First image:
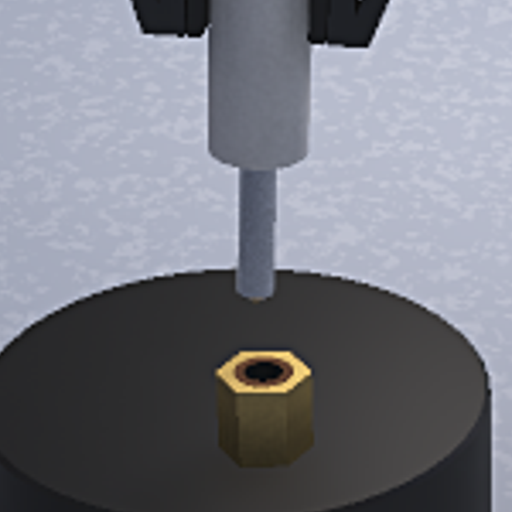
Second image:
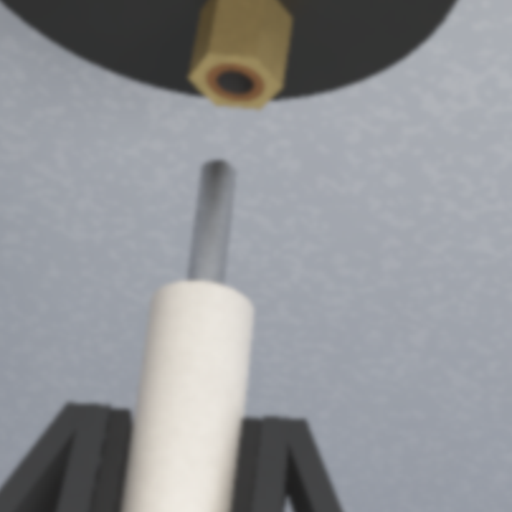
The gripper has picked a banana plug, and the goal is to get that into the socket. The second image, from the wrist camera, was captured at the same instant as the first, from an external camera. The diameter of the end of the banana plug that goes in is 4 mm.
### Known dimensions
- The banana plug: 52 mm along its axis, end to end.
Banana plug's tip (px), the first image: (255, 295)
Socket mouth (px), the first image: (263, 372)
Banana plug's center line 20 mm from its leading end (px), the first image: (258, 131)
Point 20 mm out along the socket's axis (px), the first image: (257, 214)
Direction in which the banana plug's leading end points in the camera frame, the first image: [-0.09, 0.88, 0.47]
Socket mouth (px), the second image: (235, 82)
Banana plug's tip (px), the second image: (219, 166)
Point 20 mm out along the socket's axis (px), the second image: (209, 234)
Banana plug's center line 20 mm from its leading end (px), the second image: (200, 324)
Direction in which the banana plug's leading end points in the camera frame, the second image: [0.06, -0.91, 0.40]
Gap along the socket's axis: 1.1 cm
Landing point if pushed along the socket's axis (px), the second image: (232, 89)
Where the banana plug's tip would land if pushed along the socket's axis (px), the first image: (258, 377)
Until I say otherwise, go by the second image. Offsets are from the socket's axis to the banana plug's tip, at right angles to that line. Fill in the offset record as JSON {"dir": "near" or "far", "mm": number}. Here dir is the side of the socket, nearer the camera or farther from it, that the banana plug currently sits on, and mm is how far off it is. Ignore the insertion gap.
{"dir": "far", "mm": 1}
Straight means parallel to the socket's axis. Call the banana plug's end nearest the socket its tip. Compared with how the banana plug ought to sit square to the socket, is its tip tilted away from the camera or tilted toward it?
Away from the camera
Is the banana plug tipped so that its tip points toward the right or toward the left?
Its tip points toward the left.
